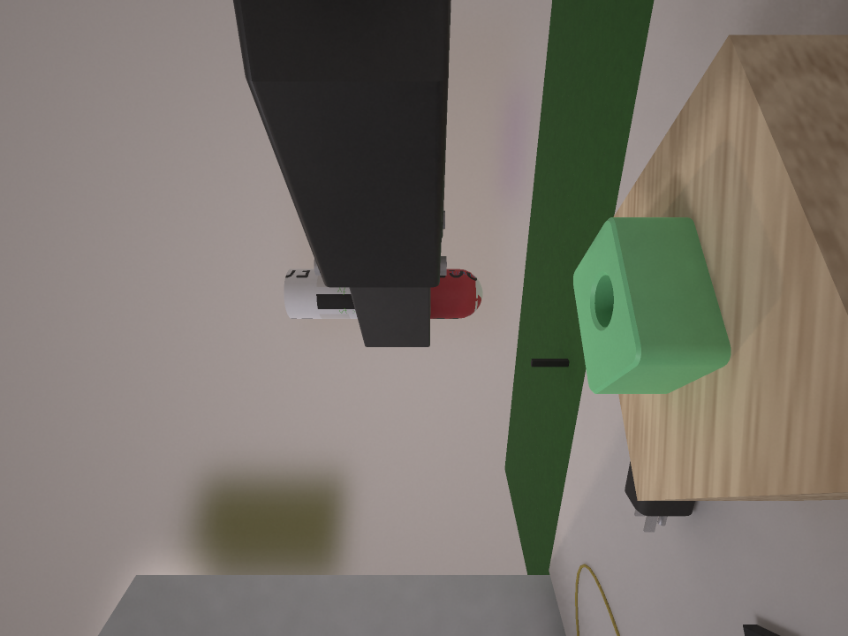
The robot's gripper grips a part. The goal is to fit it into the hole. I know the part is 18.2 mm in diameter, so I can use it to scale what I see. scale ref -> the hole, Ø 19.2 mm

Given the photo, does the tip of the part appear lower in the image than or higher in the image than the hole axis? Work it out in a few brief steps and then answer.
Leading end at (482, 293), hole at (601, 301)
Gap along the axis ≈ 43.7 mm
Pushed straight in, it lands at (602, 293)
Its miss has a component of 7.2 px toward the top of the picture
Scale that way ≈ 2.74 px/mm
Offset = 7.2 / 2.74 = 2.6 mm
Answer: higher
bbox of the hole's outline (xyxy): [591, 275, 612, 327]
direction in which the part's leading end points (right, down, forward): [1.00, 0.00, 0.00]
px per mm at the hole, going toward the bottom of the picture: 2.7
